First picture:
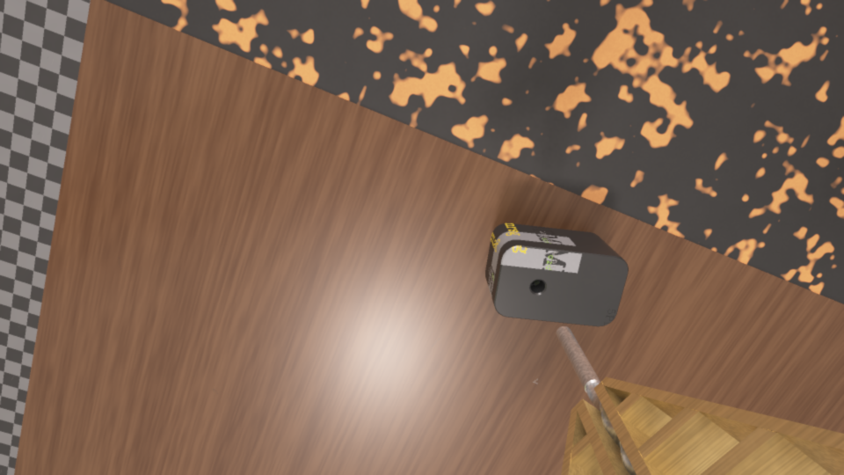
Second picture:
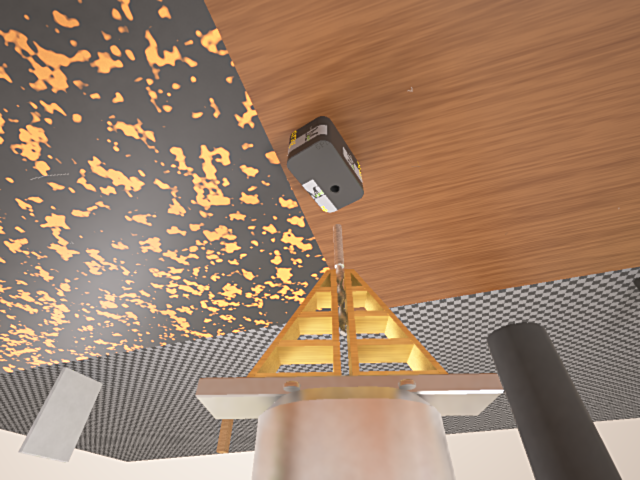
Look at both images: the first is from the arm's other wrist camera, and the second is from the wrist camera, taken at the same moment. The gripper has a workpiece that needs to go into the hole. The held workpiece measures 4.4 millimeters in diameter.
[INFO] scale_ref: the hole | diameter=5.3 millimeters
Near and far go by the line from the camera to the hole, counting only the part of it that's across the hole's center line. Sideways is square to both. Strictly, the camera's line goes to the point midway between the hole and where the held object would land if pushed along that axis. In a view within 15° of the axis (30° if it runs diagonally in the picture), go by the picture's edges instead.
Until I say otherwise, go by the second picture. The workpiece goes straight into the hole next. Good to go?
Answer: Yes. It's lined up and straight, so guide it straight in.
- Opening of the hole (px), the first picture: (538, 287)
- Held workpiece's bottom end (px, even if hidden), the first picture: (563, 331)
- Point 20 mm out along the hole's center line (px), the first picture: (552, 313)
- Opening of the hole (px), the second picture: (335, 189)
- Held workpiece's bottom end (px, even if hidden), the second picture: (337, 226)
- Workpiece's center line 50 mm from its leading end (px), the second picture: (341, 311)
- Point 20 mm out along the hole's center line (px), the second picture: (336, 212)
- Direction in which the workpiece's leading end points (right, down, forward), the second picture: [-0.01, -0.73, 0.69]
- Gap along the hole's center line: 31.1 mm
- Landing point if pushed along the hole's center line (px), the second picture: (335, 188)
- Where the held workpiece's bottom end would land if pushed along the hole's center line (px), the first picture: (539, 287)
